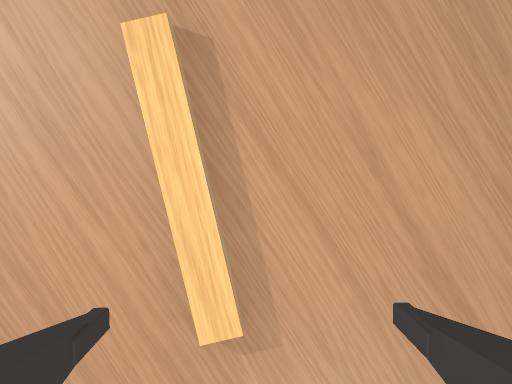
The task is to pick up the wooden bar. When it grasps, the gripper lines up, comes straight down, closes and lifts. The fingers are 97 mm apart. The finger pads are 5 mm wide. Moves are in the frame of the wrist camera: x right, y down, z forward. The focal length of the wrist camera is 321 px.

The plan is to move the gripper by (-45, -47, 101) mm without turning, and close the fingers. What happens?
It's held firmly, and lifts cleanly.
